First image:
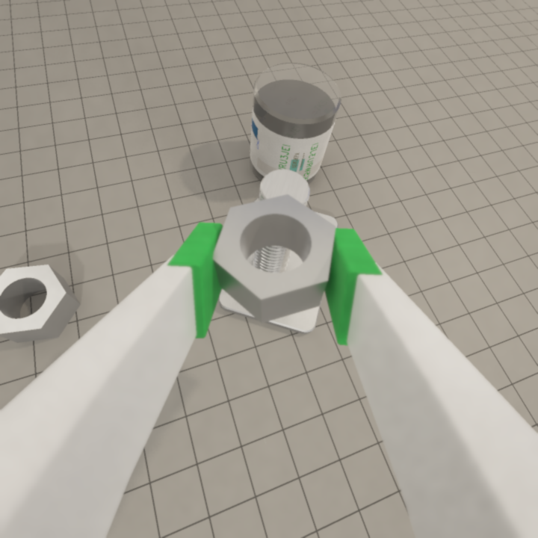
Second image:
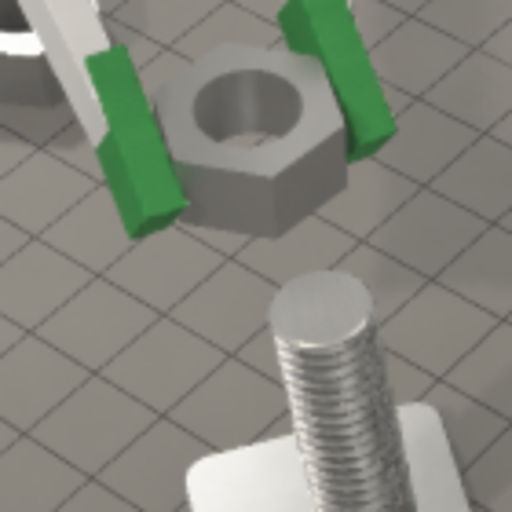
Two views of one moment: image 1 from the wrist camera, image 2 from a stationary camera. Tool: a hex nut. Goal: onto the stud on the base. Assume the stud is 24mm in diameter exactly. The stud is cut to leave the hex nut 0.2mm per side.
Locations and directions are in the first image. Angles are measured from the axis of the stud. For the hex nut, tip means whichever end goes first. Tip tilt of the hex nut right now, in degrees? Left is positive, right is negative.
-6°

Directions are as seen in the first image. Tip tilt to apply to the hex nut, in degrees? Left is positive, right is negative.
+6°

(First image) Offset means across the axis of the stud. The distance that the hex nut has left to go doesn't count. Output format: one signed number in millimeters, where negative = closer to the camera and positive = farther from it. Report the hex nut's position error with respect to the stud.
-44

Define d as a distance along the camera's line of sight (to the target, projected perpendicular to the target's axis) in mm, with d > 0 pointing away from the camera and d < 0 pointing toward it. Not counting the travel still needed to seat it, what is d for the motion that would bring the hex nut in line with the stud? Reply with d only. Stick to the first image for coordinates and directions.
44

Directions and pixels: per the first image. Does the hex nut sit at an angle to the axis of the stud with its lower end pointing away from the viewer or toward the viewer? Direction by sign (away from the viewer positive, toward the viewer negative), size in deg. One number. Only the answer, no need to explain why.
-4

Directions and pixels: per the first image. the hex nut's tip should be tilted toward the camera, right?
no
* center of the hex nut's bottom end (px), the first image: [274, 271]
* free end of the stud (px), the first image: [285, 187]
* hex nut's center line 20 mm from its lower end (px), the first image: [275, 242]
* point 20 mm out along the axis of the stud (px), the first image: [292, 155]
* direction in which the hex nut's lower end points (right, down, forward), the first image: [-0.01, 0.51, 0.86]
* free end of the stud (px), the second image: [320, 306]
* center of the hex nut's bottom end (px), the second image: [252, 171]
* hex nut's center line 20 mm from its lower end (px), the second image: [247, 109]
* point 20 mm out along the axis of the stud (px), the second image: [306, 242]
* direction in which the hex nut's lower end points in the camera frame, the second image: [-0.03, 0.70, 0.71]
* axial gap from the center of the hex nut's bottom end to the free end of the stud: 3 mm
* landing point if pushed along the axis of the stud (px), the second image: [254, 180]
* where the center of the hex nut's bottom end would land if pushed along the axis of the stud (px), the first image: [273, 274]

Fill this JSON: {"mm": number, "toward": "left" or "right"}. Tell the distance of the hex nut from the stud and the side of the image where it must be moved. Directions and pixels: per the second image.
{"mm": 8, "toward": "right"}

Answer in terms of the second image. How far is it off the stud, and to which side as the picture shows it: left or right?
8 mm to the left
